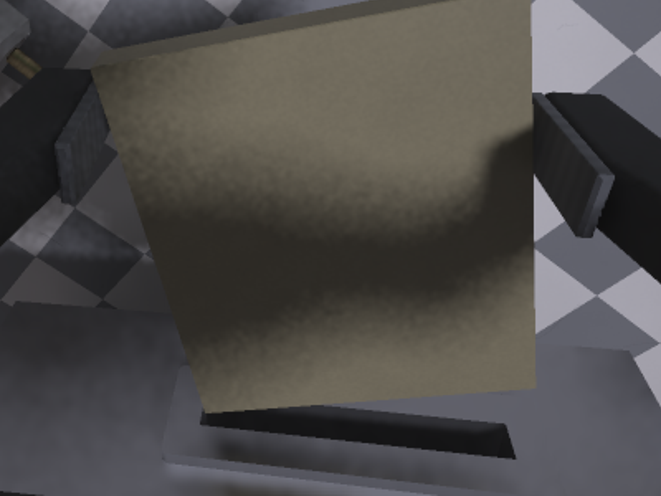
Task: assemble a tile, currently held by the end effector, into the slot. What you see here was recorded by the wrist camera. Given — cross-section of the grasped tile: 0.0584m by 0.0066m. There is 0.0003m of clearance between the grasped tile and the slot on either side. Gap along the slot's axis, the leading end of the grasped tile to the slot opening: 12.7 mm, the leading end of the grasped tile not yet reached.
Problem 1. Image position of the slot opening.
(350, 424)
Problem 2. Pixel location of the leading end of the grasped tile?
(360, 386)
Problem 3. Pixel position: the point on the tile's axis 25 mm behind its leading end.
(342, 283)
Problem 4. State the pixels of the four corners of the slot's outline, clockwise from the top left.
(205, 393), (505, 423), (516, 459), (199, 425)
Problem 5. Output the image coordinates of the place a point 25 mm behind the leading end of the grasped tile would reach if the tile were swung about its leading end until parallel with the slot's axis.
(370, 283)
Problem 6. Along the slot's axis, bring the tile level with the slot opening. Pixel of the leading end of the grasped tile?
(356, 431)
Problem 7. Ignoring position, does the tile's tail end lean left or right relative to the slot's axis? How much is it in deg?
10 deg left
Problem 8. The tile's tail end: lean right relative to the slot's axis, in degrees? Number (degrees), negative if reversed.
-10
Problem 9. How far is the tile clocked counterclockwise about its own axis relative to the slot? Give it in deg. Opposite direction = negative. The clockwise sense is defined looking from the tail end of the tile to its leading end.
3
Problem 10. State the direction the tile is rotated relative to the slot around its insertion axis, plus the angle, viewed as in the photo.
counterclockwise, 3°
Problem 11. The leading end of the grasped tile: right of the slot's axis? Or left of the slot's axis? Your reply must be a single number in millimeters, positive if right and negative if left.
1.1
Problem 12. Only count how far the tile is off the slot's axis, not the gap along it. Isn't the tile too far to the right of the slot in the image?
Yes
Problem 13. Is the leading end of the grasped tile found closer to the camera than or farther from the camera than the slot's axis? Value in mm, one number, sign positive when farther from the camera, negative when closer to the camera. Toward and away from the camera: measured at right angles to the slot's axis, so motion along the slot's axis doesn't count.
-1.3
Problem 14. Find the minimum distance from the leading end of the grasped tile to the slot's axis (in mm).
1.7
